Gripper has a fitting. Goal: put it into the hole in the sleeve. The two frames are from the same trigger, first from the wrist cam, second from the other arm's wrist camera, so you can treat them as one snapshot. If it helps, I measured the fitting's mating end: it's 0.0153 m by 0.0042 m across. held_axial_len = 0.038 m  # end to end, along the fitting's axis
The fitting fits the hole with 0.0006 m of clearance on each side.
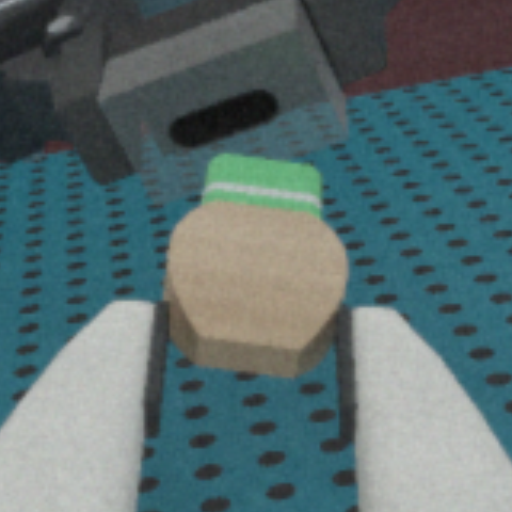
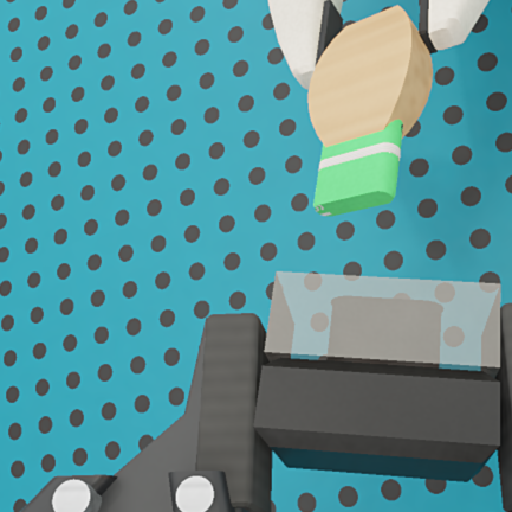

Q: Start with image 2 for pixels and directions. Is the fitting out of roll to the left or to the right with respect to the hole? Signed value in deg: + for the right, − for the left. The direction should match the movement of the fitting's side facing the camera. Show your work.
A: Across its tip, its midline runs from [317, 212] to [390, 195]
Matched to the hole, that would run from [309, 200] to [396, 207]
So it's rolled about 30° to the left
Answer: -30
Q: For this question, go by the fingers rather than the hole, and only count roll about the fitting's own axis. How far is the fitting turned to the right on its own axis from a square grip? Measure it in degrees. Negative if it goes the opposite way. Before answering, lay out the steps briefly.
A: Across its tip, its midline runs from [317, 212] to [390, 195]
Square in the fingers, that would run from [315, 210] to [392, 197]
So it's rolled about 6° to the left
Answer: -6
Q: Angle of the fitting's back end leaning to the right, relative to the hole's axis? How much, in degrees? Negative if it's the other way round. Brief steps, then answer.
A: Tip at [352, 204]
30 mm back along its center line: [372, 57]
If it were straight, that would be at [367, 60]
The difference has a component of 5.5 px to the right
At about 5.58 px/mm, that's 5.5 / 5.58 = 1.0 mm
Its back end leans asin(1.0 / 30) = 2° that way, so its tip points to the left
Answer: 2
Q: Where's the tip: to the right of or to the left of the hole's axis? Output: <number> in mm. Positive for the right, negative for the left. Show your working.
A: Tip at [352, 204], hole at [386, 306]
Gap along the axis ≈ 17.7 mm
Pushed straight in, it lands at [342, 303]
Its miss has a component of 44.1 px to the left
Scale that way ≈ 6.57 px/mm
Offset = 44.1 / 6.57 = 6.7 mm
Answer: -6.7
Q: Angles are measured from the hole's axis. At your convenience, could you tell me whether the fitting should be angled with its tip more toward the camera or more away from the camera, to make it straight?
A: Toward
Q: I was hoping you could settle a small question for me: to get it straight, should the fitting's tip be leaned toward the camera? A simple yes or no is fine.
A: Yes
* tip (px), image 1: [265, 172]
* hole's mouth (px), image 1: [223, 120]
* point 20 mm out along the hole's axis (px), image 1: [218, 198]
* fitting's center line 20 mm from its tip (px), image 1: [256, 261]
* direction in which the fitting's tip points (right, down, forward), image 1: [0.07, -0.45, 0.89]
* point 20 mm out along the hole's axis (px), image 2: [395, 193]
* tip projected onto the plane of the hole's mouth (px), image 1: [266, 104]
